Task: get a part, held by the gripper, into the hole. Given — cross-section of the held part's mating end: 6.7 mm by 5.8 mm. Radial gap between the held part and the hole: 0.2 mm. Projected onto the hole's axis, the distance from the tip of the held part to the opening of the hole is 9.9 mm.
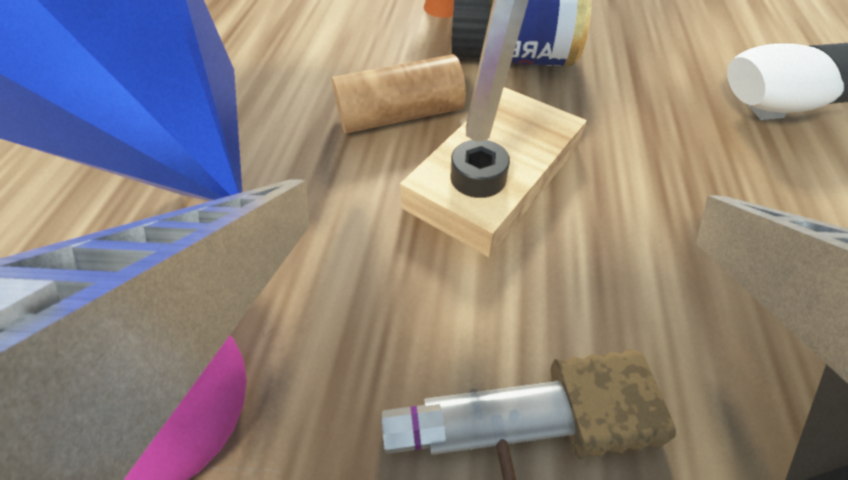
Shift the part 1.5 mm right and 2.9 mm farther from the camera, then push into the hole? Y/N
No. Swing the part's top 7 deg left, pivoting on its tip. Twist it 4 deg clockwise, as seen from its top. Then make that move, and slide it straight in.
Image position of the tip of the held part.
[476, 134]
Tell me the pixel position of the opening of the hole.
[480, 157]
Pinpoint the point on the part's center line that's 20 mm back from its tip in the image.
[495, 60]
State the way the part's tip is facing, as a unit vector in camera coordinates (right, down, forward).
[-0.10, 0.59, 0.80]
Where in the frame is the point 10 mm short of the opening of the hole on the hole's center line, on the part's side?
[484, 126]
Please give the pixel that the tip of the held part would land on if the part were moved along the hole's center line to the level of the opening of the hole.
[473, 164]
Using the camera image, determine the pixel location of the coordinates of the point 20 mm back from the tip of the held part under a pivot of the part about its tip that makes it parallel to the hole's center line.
[484, 58]
